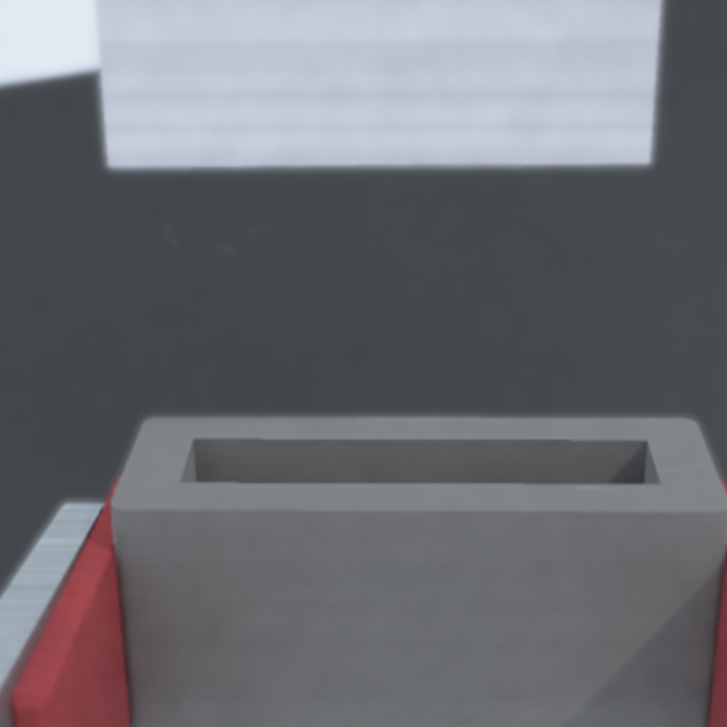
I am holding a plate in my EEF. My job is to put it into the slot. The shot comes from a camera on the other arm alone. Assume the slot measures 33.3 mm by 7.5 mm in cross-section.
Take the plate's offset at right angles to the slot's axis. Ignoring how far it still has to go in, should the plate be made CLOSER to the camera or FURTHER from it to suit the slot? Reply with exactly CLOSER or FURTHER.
FURTHER

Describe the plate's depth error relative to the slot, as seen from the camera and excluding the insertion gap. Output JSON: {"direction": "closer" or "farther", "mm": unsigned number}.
{"direction": "closer", "mm": 5.5}

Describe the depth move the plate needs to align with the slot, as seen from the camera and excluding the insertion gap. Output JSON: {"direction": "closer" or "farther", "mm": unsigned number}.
{"direction": "farther", "mm": 5.5}

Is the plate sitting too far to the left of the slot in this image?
Yes

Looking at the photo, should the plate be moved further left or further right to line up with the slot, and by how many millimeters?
Further right, 2.6 mm
